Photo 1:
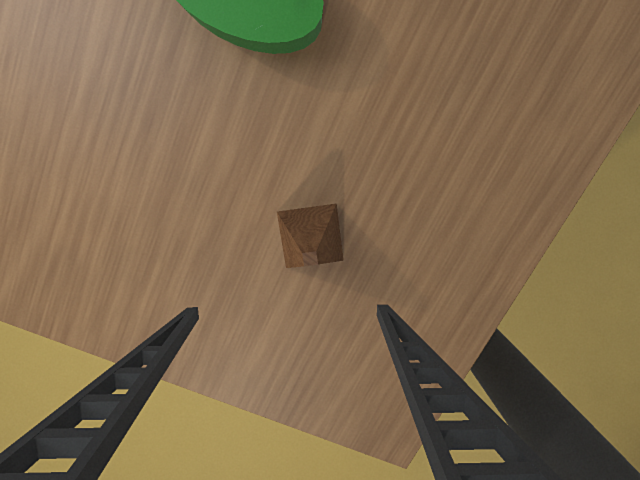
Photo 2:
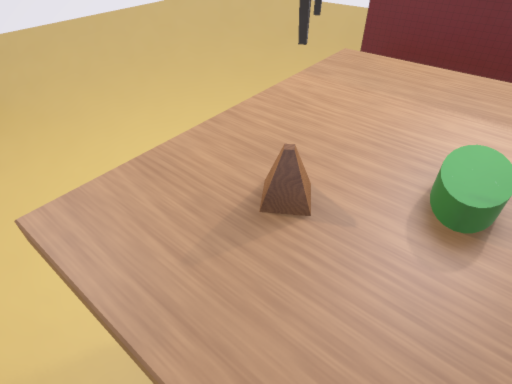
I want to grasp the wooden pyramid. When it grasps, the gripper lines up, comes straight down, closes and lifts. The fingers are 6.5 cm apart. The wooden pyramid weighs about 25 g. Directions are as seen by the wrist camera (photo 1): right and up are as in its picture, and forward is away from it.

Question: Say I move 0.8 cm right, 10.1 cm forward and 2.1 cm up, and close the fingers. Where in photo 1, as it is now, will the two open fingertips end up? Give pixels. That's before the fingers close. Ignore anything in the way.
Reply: (262, 248) and (364, 247)

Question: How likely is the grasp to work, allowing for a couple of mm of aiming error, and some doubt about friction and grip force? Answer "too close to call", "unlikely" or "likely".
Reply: likely
